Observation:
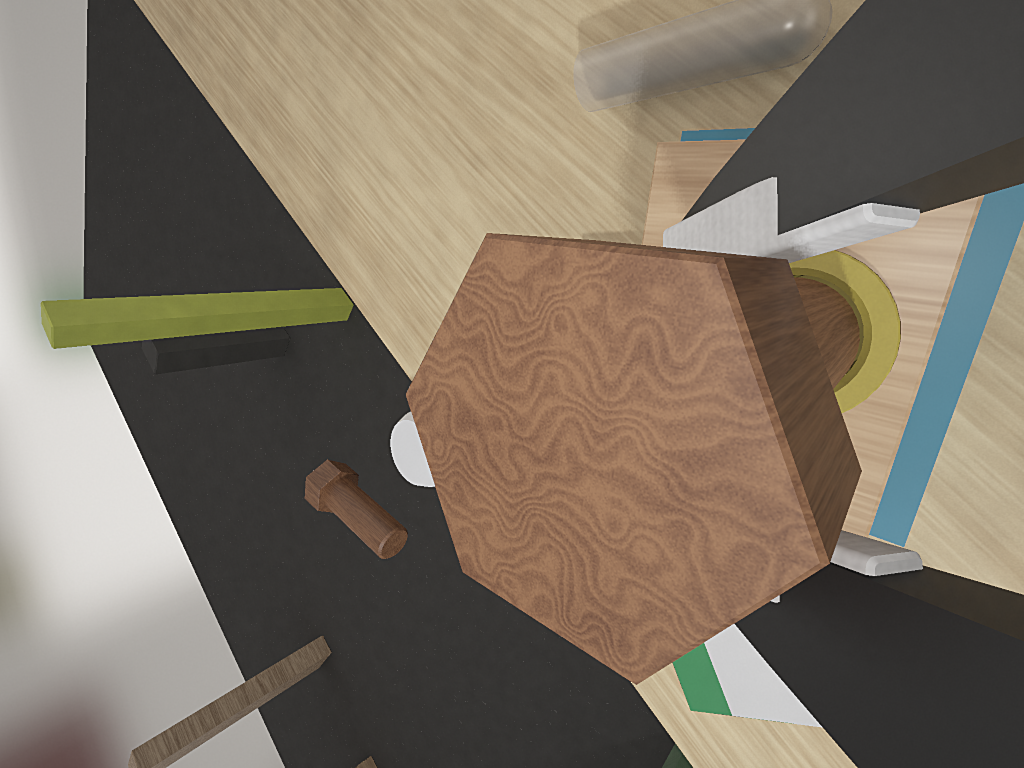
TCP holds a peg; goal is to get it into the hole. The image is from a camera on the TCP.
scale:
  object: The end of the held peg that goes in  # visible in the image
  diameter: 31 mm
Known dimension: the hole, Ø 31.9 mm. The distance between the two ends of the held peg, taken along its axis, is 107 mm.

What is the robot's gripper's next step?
It's lined up and straight, so slide it straight in.
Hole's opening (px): x=789, y=336
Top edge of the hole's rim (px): x=797, y=274
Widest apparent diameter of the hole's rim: 136 px
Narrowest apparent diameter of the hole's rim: 121 px
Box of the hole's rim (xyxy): [726, 274, 862, 395]
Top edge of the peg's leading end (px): x=795, y=285
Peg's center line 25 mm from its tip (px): x=764, y=350
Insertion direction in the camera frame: [0.63, -0.18, 0.75]
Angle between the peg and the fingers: 57 degrees
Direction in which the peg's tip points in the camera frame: [0.63, -0.18, 0.76]
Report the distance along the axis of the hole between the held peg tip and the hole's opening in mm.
Can't tell exactly when looking along the axis: roughly 0 to 8 mm. A look from the side would help.
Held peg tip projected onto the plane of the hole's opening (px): x=790, y=336
